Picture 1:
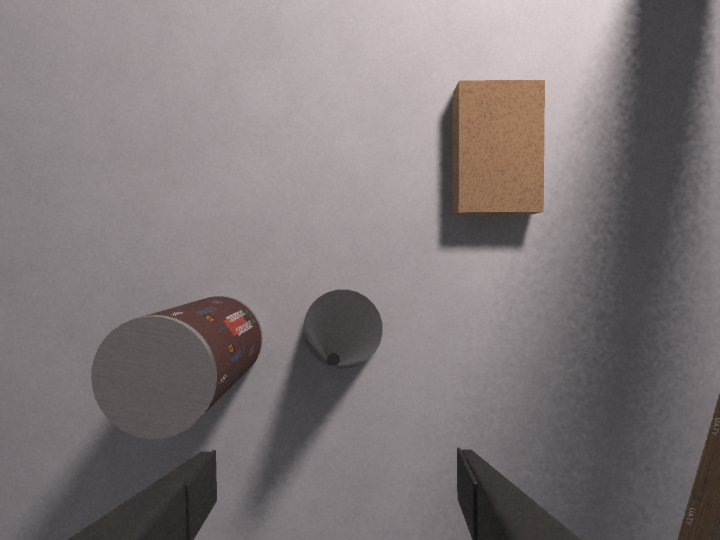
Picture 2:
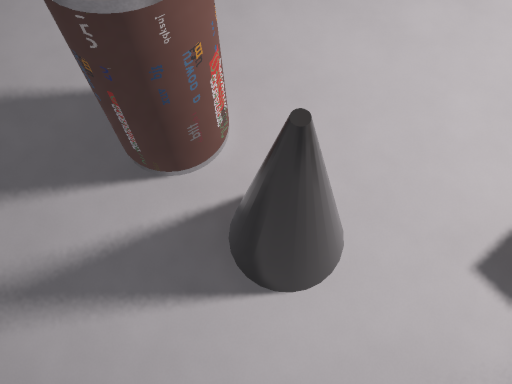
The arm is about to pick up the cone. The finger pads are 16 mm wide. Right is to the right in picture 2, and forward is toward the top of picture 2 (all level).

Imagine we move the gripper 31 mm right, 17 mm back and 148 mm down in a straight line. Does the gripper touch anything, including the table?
Yes.
